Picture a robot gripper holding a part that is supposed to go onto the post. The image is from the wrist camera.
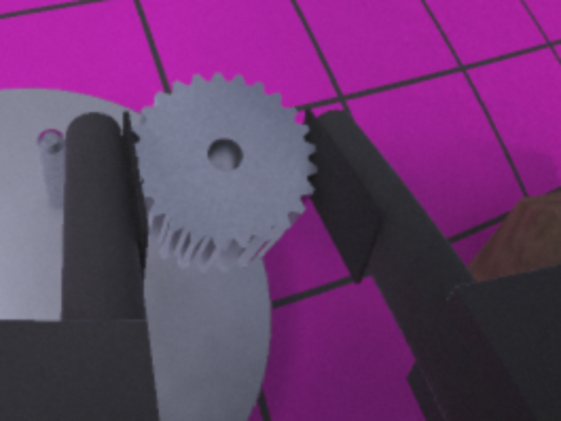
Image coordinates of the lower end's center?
(209, 191)
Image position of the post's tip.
(50, 138)
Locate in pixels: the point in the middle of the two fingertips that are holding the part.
(216, 142)
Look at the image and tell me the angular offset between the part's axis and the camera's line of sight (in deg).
24 degrees
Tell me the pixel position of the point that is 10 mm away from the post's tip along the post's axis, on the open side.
(47, 111)
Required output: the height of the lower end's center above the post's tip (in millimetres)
1.5 mm
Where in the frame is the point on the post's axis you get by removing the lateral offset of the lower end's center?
(50, 134)
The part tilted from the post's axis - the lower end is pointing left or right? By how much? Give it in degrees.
Right, 1 degree
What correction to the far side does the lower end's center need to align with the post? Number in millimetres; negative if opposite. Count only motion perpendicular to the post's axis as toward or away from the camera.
6.2
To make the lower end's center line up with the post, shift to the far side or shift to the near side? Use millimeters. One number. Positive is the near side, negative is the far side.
-6.2
